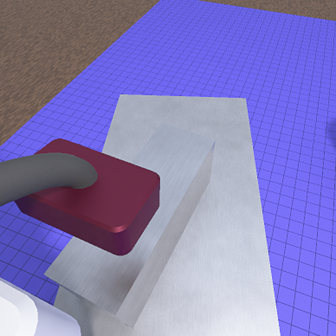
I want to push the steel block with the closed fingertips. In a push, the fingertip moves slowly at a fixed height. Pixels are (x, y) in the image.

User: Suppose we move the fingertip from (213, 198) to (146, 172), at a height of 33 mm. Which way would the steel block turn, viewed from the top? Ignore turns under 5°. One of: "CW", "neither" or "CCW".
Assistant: CCW
